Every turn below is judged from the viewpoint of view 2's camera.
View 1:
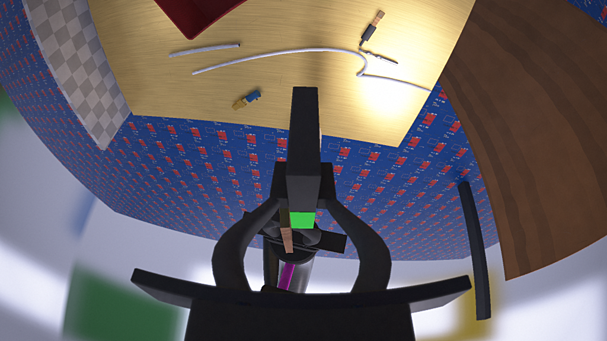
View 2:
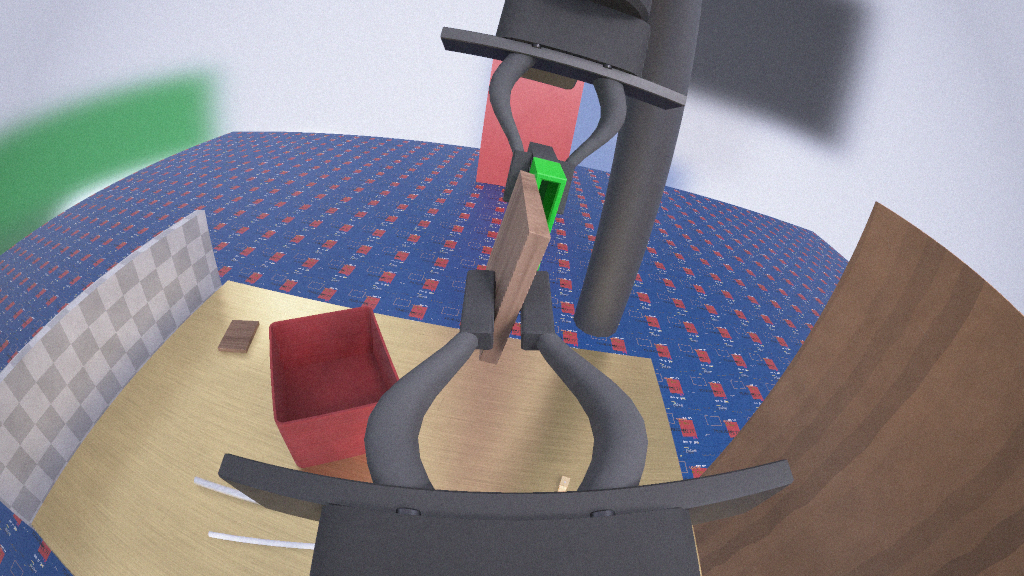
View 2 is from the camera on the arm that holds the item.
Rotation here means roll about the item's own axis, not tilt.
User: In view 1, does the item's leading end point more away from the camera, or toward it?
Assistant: toward
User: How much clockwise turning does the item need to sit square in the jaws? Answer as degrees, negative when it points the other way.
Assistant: -18
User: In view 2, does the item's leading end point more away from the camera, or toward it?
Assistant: away
